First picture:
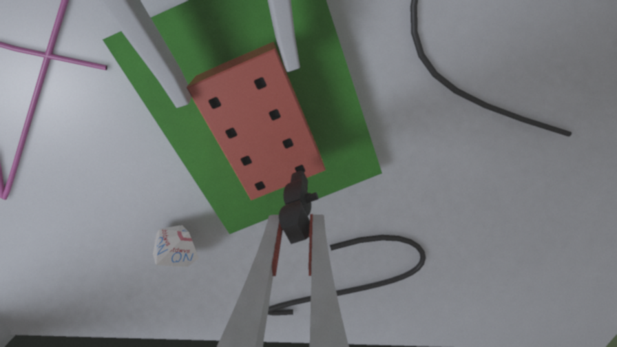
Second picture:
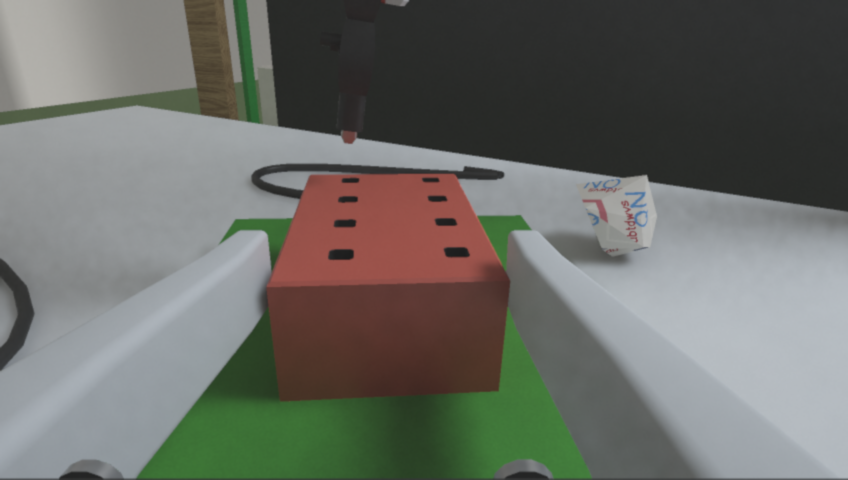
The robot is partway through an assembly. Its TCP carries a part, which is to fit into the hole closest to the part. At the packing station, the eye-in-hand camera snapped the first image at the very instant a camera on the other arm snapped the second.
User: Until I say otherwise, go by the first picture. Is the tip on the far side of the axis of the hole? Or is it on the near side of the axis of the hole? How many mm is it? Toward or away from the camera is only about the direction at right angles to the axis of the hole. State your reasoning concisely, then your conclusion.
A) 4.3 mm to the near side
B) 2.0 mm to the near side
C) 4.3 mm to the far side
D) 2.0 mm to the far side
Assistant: The first picture: tip at [300, 174], hole at [300, 169]
The second picture: tip at [348, 142], hole at [350, 180]
Let g be the gap along the axis, d the offset away from the first picture's camera, and s the offset to the right in the first picture
s ≈ -0.8 mm
In the first picture it looks 3.4 mm out along the axis: 0.46 g + 0.89 d = 3.4
In the second picture it looks 13.6 mm out along the axis: 0.95 g + 0.29 d + 0.07 s = 13.6
Solving: g = 15.7 mm, d = -4.3 mm
So: A
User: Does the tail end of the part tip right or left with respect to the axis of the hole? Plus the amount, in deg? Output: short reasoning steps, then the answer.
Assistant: Tip at [300, 174]
50 mm back along its center line: [295, 218]
If it were straight, that would be at [309, 218]
The difference has a component of 13.4 px left
At about 1.88 px/mm, that's 13.4 / 1.88 = 7.1 mm
Its tail end leans asin(7.1 / 50) = 8° that way, so its tip points right
So: Left, 8°
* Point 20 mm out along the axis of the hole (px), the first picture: [303, 183]
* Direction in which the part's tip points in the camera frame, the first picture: [0.02, -0.46, 0.89]
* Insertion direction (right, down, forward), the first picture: [-0.12, -0.46, 0.88]
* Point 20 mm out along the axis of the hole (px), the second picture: [348, 128]
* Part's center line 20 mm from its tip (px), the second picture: [353, 86]
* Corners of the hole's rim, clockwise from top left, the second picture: [342, 177], [359, 177], [358, 182], [341, 182]
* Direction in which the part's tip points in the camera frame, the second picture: [-0.16, 0.88, 0.44]
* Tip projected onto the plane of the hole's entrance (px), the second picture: [349, 183]
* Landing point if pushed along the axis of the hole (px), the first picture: [297, 164]
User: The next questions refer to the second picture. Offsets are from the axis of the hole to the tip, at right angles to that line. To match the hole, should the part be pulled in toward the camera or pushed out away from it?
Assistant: Pushed out
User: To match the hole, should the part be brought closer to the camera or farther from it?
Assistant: Farther
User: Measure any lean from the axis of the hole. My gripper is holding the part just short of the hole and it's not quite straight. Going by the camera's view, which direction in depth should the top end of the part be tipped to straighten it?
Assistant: Away from the camera
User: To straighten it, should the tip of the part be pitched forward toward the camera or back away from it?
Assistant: The tip should be pitched forward toward the camera.
